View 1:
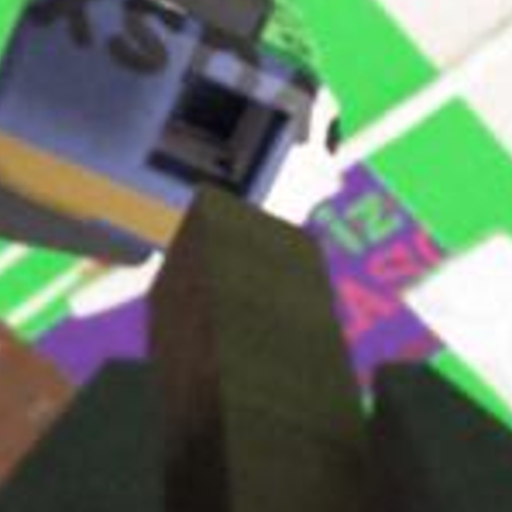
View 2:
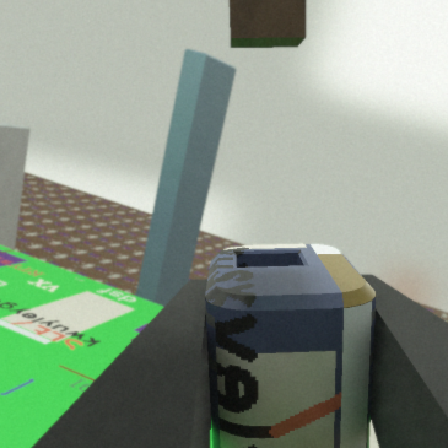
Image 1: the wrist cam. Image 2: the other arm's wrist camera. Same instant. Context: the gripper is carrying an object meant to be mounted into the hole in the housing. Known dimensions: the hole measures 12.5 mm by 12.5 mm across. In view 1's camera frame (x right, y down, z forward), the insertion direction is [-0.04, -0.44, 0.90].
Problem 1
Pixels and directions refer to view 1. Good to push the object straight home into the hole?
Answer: Yes. It's lined up and straight, so guide it straight in.

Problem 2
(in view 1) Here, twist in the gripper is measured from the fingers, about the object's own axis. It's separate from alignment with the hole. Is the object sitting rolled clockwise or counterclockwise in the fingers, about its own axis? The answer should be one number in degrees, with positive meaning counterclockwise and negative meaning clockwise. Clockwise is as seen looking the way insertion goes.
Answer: -24
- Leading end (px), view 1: (231, 261)
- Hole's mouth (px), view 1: (216, 141)
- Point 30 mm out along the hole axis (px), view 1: (228, 233)
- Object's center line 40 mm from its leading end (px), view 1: (258, 468)
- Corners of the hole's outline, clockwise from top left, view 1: (190, 71), (287, 116), (240, 208), (144, 166)
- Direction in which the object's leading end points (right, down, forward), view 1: [-0.04, -0.44, 0.90]
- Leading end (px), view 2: (266, 42)
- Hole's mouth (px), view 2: (269, 257)
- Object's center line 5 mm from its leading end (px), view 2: (265, 10)
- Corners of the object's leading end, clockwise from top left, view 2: (230, 37), (306, 37), (297, 47), (230, 47)
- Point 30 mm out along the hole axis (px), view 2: (266, 91)
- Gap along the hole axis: 37.8 mm
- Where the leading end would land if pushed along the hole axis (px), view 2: (268, 258)
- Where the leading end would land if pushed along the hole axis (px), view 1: (215, 141)
